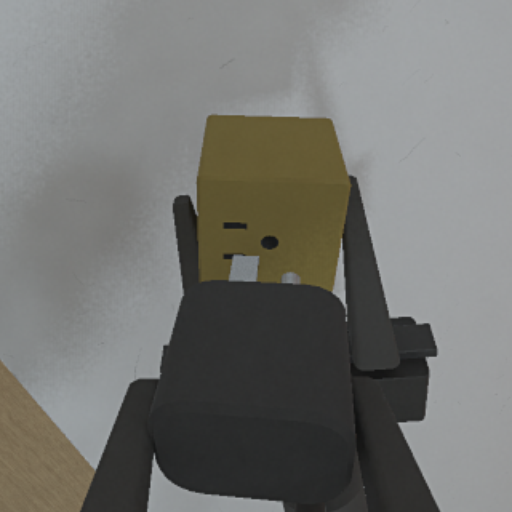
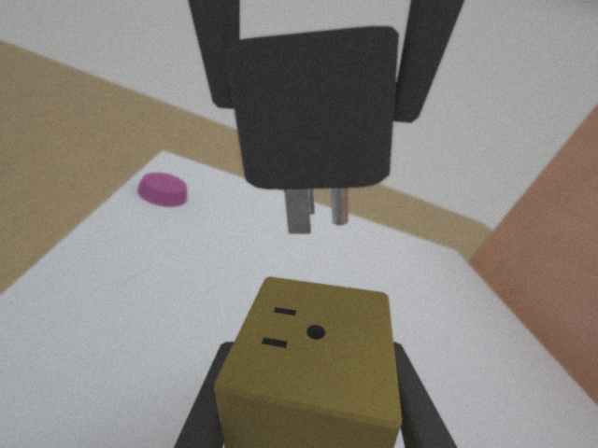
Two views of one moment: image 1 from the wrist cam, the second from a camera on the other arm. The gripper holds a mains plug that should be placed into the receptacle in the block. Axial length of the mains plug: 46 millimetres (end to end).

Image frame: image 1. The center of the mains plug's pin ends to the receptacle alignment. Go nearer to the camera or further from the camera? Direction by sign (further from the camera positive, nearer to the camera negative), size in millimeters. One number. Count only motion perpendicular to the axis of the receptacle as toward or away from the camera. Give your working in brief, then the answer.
Image 1: tip at [267, 276], receptacle at [251, 242]
Image 2: tip at [319, 223], receptacle at [296, 328]
Let g be the gap along the axis, d the offset away from image 1's camera, and s the offset to the right in image 1
s ≈ 4.4 mm
In image 1 it looks 8.7 mm out along the axis: 0.65 g + 0.76 d - 0.02 s = 8.7
In image 2 it looks 29.5 mm out along the axis: 0.69 g - 0.72 d - 0.09 s = 29.5
Solving: g = 29.3 mm, d = -13.5 mm
Answer: 13.5
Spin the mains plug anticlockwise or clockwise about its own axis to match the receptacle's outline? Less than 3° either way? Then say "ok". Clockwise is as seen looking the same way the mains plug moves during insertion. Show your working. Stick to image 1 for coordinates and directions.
Across its tip, its midline runs from [235, 275] to [300, 278]
Matched to the receptacle, that would run from [235, 273] to [299, 279]
So it's rolled about 4° anticlockwise
Answer: clockwise
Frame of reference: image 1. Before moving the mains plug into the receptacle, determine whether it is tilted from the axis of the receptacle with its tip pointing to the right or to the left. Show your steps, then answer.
Tip at [267, 276]
30 mm back along its center line: [257, 380]
If it were straight, that would be at [271, 381]
The difference has a component of 13.5 px to the left
At about 4.89 px/mm, that's 13.5 / 4.89 = 2.8 mm
Its back end leans asin(2.8 / 30) = 5° that way, so its tip points to the right
Answer: right
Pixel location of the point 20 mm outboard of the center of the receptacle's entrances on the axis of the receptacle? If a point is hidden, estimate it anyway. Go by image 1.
[250, 288]
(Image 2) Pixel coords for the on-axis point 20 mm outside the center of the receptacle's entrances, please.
[297, 275]
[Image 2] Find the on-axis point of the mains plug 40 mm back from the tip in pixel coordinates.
[313, 71]
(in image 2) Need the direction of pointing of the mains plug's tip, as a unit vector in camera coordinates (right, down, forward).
[0.07, 0.89, 0.44]
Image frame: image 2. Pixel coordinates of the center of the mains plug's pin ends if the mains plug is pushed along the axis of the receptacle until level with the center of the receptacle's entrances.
[315, 300]
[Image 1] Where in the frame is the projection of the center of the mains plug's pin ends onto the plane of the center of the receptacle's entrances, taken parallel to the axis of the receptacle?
[264, 207]
